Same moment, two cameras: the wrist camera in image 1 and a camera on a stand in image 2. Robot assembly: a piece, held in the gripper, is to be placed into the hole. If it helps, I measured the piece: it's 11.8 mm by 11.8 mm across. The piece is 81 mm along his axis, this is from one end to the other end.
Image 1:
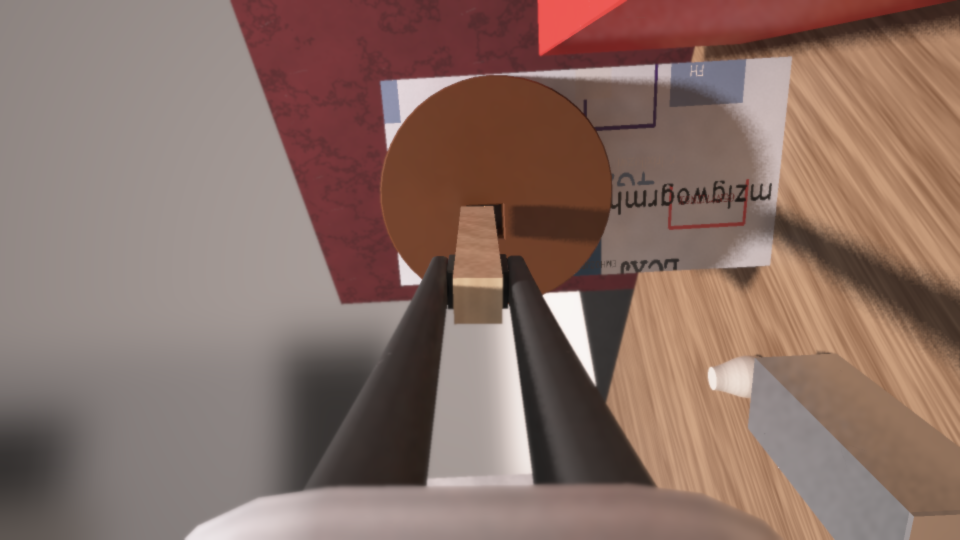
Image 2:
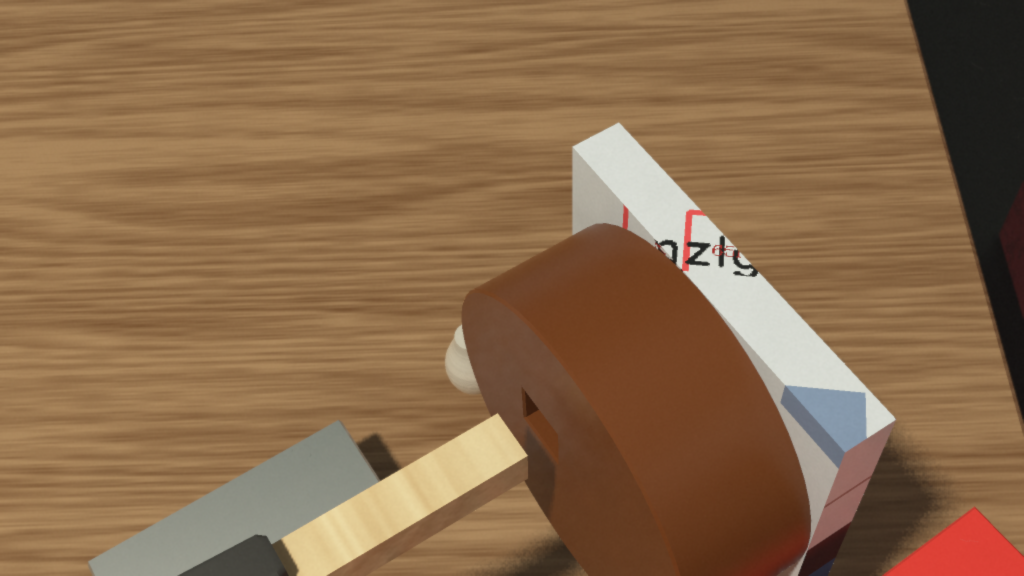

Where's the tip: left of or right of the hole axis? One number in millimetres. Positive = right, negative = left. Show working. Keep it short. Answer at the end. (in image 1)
Tip at (477, 222), hole at (485, 222)
Gap along the axis ≈ 8.5 mm
Pushed straight in, it lands at (477, 216)
Its miss has a component of 8.9 px left
Scale that way ≈ 2.62 px/mm
Offset = 8.9 / 2.62 = 3.4 mm
Final answer: -3.4

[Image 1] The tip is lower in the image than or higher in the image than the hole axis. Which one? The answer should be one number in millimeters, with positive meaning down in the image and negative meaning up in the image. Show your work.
Tip at (477, 222), hole at (485, 222)
Gap along the axis ≈ 8.5 mm
Pushed straight in, it lands at (477, 216)
Its miss has a component of 5.7 px up in the image
Scale that way ≈ 2.56 px/mm
Offset = 5.7 / 2.56 = 2.2 mm
Final answer: -2.2
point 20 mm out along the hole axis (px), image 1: (486, 235)
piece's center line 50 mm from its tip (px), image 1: (477, 262)
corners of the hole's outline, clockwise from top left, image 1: (467, 206), (502, 204), (504, 238), (469, 240)
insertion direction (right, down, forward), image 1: [0.00, -0.32, 0.95]
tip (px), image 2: (512, 446)
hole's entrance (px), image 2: (540, 425)
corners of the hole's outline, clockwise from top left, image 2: (522, 388), (556, 434), (557, 462), (524, 418)
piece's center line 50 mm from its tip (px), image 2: (307, 567)
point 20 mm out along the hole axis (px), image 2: (462, 471)
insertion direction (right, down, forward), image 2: [0.84, -0.46, 0.28]
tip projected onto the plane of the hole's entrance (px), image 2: (545, 426)
